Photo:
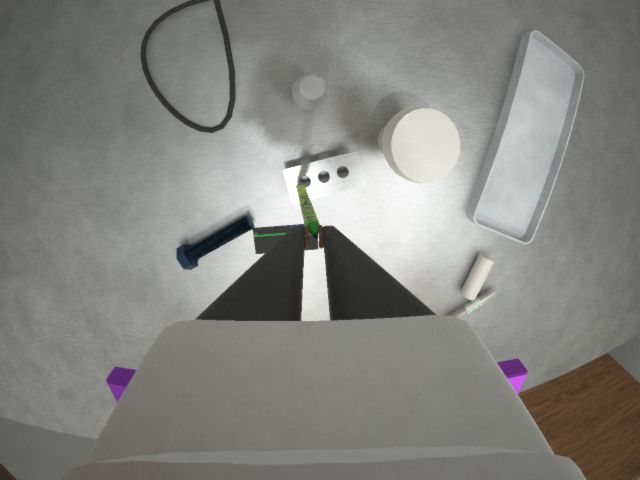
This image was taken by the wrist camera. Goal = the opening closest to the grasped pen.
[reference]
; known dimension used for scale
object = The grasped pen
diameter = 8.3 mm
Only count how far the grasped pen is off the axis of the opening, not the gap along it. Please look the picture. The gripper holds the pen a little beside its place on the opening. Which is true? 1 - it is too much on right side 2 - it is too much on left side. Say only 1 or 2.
2
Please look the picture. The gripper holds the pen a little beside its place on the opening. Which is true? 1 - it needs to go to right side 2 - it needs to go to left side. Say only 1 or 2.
1
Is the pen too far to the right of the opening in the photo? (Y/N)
N
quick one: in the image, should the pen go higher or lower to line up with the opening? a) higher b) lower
a
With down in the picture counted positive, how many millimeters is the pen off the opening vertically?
2.5 mm
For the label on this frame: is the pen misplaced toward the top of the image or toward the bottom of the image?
Bottom
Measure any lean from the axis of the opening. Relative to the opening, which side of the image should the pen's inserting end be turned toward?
Right
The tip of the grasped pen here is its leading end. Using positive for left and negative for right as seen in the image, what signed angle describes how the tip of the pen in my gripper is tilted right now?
2.2°
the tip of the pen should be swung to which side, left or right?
right
